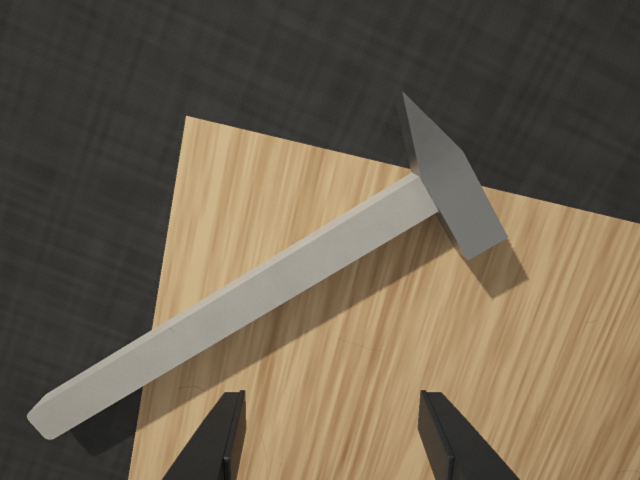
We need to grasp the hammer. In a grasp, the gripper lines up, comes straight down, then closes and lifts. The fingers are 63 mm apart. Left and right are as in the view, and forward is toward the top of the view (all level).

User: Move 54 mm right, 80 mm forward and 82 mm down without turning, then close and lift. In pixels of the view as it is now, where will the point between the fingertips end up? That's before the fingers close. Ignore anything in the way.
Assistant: [436, 165]

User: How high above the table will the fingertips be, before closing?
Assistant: 7 mm

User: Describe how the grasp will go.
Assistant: It's held firmly, and lifts cleanly.

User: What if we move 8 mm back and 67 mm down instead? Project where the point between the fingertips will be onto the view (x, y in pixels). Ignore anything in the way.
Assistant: [325, 343]

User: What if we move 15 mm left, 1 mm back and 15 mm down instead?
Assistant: [293, 390]
